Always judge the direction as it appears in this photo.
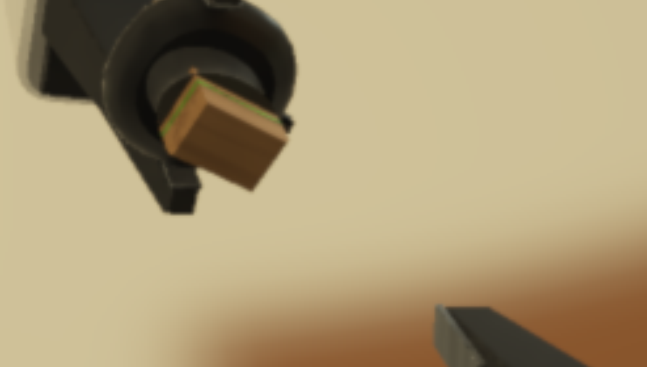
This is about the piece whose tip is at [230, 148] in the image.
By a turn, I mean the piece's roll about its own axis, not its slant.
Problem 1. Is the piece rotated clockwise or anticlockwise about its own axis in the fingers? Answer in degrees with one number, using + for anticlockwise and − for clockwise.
-22
